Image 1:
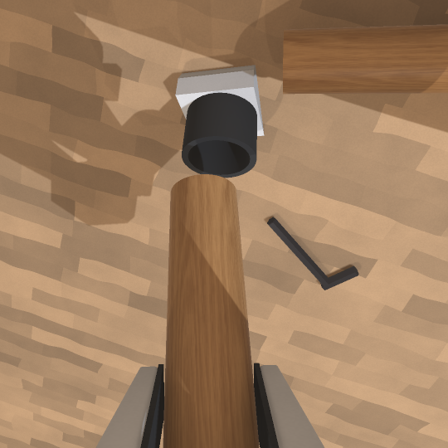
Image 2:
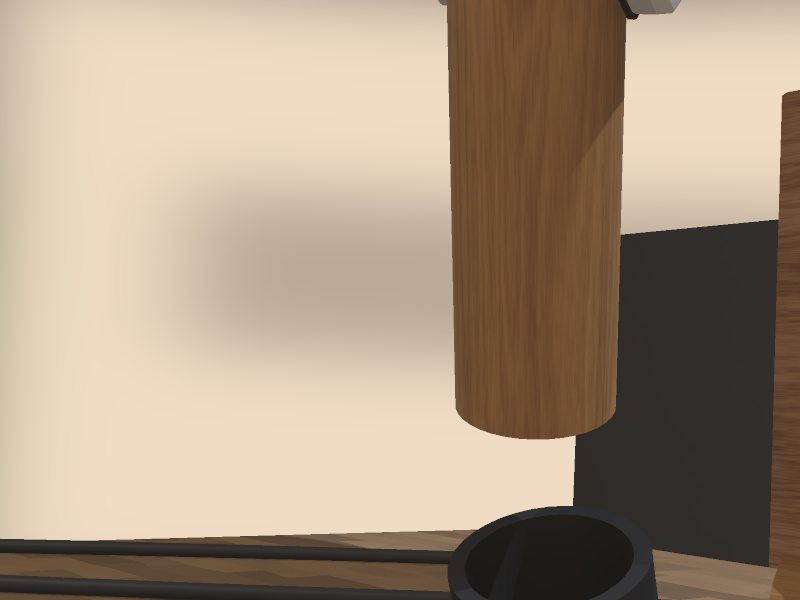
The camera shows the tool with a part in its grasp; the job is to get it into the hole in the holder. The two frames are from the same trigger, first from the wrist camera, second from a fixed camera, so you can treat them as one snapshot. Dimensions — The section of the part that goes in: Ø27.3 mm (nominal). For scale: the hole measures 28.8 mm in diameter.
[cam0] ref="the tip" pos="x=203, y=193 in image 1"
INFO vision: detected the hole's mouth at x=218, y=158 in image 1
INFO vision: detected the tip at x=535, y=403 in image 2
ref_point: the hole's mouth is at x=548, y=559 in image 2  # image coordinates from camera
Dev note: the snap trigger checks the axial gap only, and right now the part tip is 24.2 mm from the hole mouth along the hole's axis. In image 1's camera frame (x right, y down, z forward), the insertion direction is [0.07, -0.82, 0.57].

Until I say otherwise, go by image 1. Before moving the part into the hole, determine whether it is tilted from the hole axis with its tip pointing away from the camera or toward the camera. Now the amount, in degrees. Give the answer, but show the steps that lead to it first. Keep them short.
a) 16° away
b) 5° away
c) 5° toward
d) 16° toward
Tip at x=203, y=193
50 mm back along its center line: x=207, y=317
If it were straight, that would be at x=191, y=320
The difference has a component of 3.2 px toward the camera
At about 0.7 px/mm, that's 3.2 / 0.7 = 4.6 mm
Its rear end leans asin(4.6 / 50) = 5° that way, so its tip points away from the camera
Answer: b
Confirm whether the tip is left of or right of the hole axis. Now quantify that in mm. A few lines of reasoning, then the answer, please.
Tip at x=203, y=193, hole at x=218, y=158
Gap along the axis ≈ 24.2 mm
Pushed straight in, it lands at x=208, y=146
Its miss has a component of 11.9 px left
Scale that way ≈ 2.2 px/mm
Offset = 11.9 / 2.2 = 5.4 mm
Answer: 5.4 mm left
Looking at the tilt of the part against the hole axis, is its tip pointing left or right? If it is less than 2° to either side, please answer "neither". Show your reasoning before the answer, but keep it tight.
Tip at x=203, y=193
50 mm back along its center line: x=207, y=317
If it were straight, that would be at x=191, y=320
The difference has a component of 15.1 px right
At about 2.92 px/mm, that's 15.1 / 2.92 = 5.2 mm
Its rear end leans asin(5.2 / 50) = 6° that way, so its tip points left
Answer: left
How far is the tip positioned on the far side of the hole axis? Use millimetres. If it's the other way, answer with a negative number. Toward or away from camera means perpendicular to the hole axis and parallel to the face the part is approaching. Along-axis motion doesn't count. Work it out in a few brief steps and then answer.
Image 1: tip at x=203, y=193, hole at x=218, y=158
Image 2: tip at x=535, y=403, hole at x=548, y=559
Let g be the gap along the axis, d the offset away from image 1's camera, and s the offset to the right in image 1
s ≈ -5.4 mm
In image 1 it looks 15.0 mm out along the axis: 0.83 g + 0.55 d + 0.01 s = 15.0
In image 2 it looks 26.1 mm out along the axis: 0.84 g - 0.41 d - 0.34 s = 26.1
Solving: g = 24.3 mm, d = -9.3 mm
Answer: -9.3
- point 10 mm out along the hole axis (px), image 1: x=217, y=177
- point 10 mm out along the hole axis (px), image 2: x=540, y=508
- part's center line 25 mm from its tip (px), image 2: x=535, y=265
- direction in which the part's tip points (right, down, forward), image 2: [0.03, 0.93, 0.36]
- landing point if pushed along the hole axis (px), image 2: x=553, y=525
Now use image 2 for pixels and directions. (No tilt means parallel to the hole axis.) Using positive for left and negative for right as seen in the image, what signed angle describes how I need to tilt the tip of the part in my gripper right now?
-8°
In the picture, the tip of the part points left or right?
left
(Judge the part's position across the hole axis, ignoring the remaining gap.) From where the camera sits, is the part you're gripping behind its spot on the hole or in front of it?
Behind
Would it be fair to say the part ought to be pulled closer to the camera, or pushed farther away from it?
pulled
